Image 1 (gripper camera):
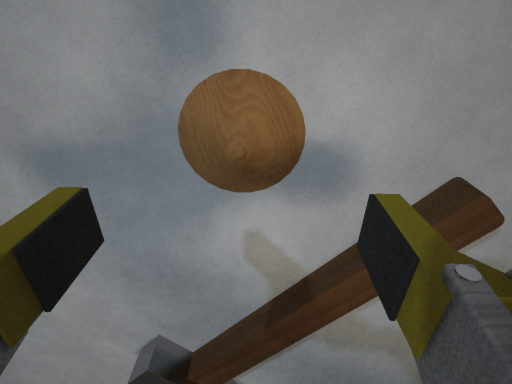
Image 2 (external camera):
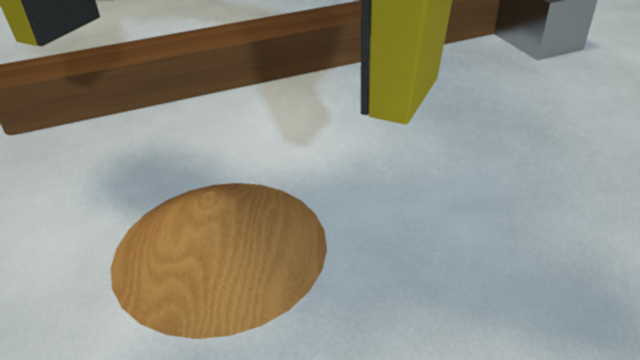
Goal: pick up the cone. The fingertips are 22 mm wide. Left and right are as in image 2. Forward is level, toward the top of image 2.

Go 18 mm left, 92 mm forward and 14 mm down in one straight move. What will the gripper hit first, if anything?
Nothing
